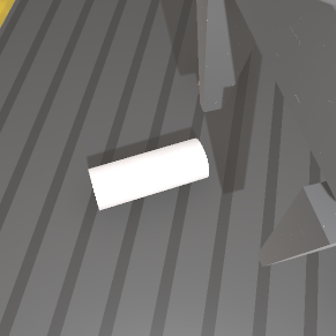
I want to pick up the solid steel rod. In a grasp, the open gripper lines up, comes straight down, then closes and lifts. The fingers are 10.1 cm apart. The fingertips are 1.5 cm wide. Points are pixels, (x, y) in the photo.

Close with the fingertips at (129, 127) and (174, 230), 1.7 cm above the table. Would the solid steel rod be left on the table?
No.
